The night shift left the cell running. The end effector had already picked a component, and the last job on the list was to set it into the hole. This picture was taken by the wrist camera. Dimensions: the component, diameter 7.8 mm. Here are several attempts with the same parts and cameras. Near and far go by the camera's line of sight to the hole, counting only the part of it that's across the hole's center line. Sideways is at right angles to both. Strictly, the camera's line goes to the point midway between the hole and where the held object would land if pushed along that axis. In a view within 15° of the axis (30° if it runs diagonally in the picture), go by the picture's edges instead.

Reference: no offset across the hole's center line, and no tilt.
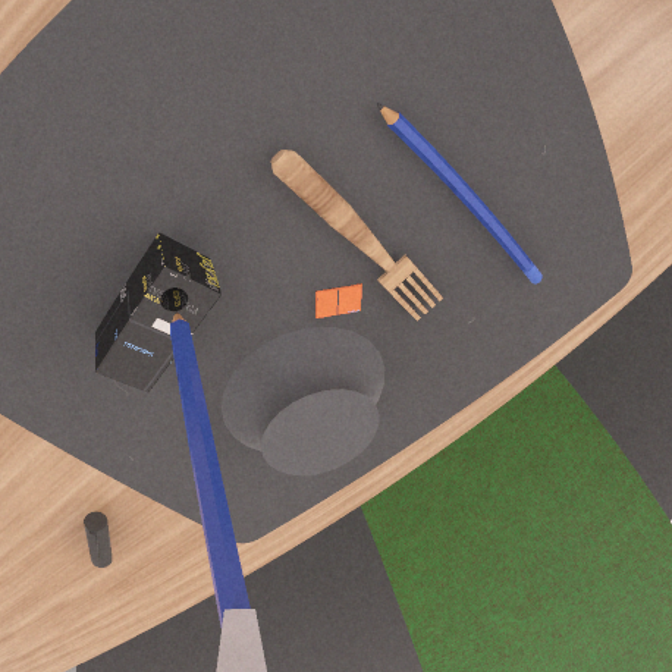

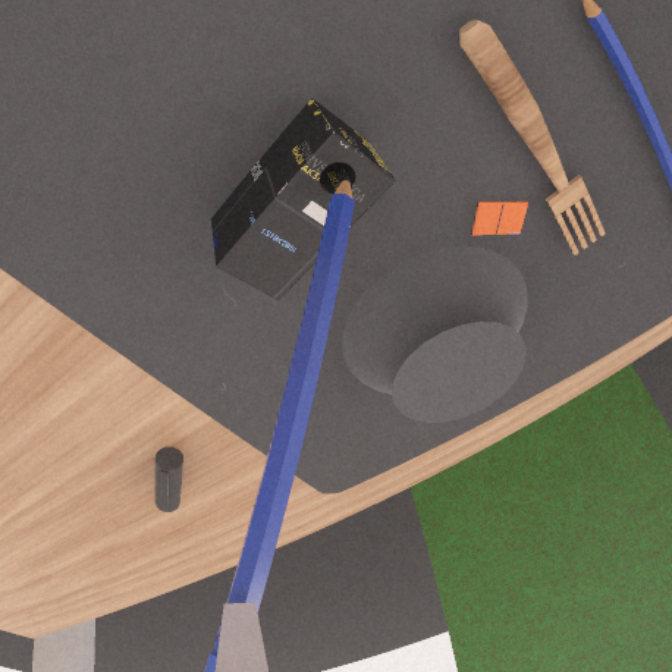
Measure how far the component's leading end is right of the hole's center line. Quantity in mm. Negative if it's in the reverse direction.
3
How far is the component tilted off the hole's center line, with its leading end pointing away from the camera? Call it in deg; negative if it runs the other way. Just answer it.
-9
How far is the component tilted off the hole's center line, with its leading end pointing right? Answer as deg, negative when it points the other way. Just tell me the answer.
28
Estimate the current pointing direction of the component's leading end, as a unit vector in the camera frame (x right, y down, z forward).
[0.27, -0.91, 0.32]
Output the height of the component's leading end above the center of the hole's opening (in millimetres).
0 mm
